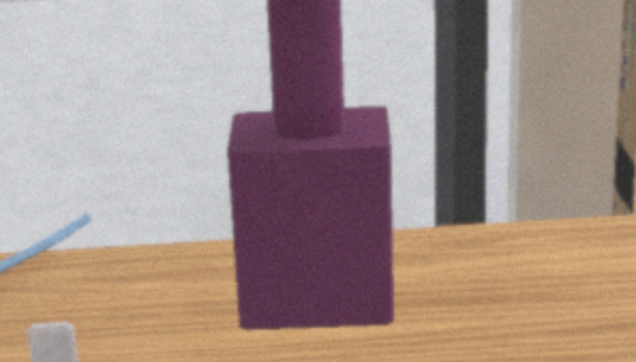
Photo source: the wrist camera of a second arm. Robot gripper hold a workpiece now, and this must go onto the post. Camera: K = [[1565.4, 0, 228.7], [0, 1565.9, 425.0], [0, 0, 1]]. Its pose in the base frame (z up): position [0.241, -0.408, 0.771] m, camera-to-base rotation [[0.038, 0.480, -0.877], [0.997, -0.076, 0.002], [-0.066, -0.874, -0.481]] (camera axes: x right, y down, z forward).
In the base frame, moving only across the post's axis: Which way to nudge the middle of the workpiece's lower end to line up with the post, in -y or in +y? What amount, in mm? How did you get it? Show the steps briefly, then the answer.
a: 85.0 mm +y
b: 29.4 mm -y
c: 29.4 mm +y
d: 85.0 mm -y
Move right ≈ -29.4 mm, along [-0.02, 1.00, 0.00]
Move away from the camera ≈ 1.7 mm, along [-1.00, -0.02, 0.00]
y: -29.4 × 1.0 + 1.7 × -0.02 = -29.4 mm
Answer: b
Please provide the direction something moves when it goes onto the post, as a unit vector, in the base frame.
[0.00, 0.00, -1.00]
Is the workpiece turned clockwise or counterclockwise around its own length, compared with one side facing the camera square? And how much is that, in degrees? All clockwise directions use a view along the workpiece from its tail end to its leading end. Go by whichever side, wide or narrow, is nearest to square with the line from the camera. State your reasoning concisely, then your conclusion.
Across its leading end, its midline runs from [241, 305] to [392, 300]
Square to the camera, that would run from [241, 306] to [392, 299]
So it's rolled about 1° clockwise
Answer: 1° clockwise
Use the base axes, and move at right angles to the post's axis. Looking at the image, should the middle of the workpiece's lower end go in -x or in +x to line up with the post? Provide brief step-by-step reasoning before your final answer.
Move right ≈ -29.4 mm, along [-0.02, 1.00, 0.00]
Move away from the camera ≈ 1.7 mm, along [-1.00, -0.02, 0.00]
x: -29.4 × -0.02 + 1.7 × -1.0 = -1.1 mm
Answer: -x
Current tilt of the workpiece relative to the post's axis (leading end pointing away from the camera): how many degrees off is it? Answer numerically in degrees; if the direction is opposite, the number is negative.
0
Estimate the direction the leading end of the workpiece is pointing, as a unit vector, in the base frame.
[0.00, 0.00, -1.00]
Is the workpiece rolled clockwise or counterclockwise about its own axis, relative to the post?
clockwise
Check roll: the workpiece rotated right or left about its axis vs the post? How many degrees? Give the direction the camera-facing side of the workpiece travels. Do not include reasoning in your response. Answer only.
5° left
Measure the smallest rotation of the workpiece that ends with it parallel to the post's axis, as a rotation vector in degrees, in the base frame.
[0, 0, 0]
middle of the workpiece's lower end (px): [316, 303]
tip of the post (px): [49, 324]
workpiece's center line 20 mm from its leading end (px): [309, 126]
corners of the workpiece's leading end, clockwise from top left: [244, 281], [390, 275], [394, 326], [238, 332]
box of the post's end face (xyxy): [31, 321, 68, 327]
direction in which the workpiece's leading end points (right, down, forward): [0.07, 0.87, 0.48]
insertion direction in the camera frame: [0.07, 0.87, 0.48]
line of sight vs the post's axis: 66°
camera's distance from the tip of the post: 17.4 cm
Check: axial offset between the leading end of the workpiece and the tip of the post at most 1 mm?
yes
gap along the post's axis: 0.6 mm
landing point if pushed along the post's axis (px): [316, 308]
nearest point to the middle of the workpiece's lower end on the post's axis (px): [49, 319]
